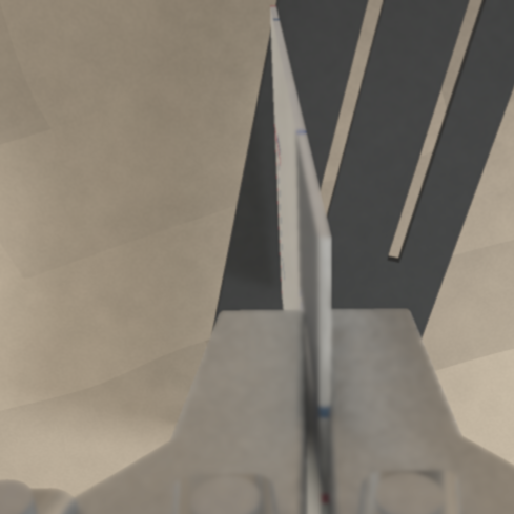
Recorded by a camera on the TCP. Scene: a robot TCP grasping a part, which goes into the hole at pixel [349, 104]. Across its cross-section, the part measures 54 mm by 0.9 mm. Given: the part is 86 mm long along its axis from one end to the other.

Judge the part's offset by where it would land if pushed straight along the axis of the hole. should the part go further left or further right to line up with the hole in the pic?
further right
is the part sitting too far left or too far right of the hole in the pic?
too far left
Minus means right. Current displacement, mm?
14 mm
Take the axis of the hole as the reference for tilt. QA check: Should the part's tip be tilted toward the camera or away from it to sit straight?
The tip should be tilted 3° away from the camera.
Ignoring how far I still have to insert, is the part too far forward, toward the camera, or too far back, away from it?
It's too far back.
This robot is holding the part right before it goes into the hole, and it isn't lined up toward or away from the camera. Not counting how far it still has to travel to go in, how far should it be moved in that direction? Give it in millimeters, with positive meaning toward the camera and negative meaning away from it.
+9 mm
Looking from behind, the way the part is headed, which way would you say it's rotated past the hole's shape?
Counterclockwise.
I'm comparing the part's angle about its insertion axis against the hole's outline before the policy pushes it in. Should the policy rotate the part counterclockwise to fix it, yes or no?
No.
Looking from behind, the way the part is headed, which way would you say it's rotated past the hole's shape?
Counterclockwise.
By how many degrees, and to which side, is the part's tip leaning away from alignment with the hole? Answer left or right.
3 degrees, left
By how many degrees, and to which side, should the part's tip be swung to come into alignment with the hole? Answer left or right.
3 degrees, right
